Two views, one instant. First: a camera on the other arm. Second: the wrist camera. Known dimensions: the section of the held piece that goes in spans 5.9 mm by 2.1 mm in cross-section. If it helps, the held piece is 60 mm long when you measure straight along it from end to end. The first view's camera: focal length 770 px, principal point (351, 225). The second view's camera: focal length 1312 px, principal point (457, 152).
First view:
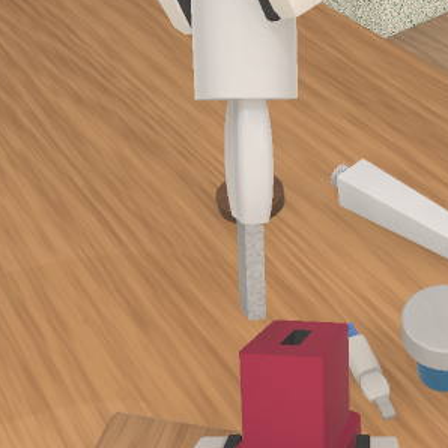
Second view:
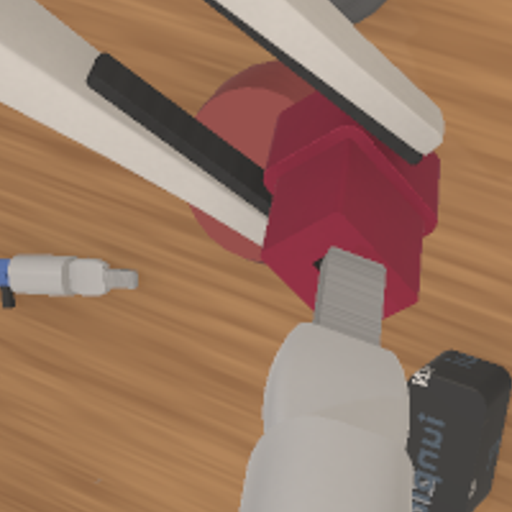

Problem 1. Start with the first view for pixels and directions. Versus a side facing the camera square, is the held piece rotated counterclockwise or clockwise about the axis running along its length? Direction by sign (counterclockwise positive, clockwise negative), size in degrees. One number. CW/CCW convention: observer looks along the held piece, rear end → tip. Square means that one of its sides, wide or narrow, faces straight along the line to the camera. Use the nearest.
10
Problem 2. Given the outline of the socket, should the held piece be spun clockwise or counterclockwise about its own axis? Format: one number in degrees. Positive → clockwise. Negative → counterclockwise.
30
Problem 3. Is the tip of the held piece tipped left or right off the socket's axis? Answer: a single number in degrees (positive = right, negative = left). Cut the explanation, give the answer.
0
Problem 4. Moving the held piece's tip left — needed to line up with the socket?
no
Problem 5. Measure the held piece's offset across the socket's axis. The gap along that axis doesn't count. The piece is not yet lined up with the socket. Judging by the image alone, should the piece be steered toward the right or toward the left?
Toward the right
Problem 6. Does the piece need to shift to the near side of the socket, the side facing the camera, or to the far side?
far
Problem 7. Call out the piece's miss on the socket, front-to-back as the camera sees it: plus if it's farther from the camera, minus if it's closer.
-1.6 mm
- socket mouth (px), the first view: (296, 337)
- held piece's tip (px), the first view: (252, 314)
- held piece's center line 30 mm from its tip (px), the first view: (244, 62)
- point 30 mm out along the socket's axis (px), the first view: (289, 93)
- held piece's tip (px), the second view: (354, 262)
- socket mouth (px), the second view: (340, 277)
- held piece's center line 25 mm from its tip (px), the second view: (331, 463)
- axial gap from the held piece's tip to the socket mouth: 3.6 mm
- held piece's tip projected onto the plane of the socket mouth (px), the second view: (357, 238)
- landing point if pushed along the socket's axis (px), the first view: (253, 343)
